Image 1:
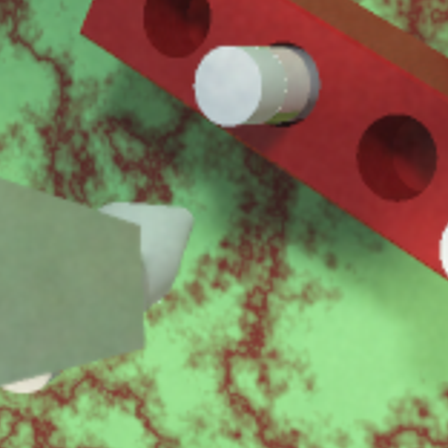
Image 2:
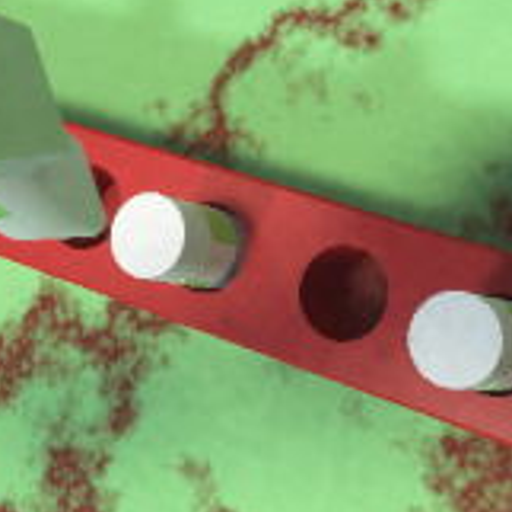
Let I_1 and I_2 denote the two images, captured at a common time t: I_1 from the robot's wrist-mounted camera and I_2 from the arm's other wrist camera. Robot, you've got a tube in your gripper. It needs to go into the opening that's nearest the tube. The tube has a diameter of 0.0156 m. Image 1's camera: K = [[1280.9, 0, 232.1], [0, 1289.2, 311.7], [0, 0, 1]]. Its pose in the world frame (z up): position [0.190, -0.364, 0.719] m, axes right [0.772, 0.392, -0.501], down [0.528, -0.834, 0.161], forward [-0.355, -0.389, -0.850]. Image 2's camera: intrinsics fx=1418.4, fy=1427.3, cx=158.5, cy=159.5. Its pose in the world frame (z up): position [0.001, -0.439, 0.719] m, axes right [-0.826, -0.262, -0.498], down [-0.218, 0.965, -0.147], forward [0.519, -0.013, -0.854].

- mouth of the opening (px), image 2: (342, 293)
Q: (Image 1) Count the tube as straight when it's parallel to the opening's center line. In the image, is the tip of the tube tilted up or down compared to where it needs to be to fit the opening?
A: up
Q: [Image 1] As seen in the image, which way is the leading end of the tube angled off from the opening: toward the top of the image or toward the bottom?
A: top
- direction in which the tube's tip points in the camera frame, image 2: [0.50, 0.40, 0.77]
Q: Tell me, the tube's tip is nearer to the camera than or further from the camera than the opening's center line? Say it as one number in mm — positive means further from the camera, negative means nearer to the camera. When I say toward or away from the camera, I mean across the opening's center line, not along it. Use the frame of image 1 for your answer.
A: -0.1
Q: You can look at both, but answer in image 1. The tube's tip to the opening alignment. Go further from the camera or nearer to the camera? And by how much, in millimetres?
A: 0.1 mm further
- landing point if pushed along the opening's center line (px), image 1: (399, 178)
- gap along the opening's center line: 84.2 mm
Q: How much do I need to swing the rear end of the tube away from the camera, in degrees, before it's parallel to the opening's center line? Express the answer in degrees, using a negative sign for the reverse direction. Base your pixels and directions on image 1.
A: -4
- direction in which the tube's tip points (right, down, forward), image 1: [0.50, -0.41, 0.76]
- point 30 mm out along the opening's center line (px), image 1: (333, 167)
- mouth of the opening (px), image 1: (396, 157)
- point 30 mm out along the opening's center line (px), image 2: (274, 281)
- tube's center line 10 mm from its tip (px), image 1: (146, 243)
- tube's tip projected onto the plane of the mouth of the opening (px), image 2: (334, 272)
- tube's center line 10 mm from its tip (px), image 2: (53, 195)
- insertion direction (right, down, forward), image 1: [0.50, -0.16, 0.85]
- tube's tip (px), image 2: (94, 222)
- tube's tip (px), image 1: (183, 219)
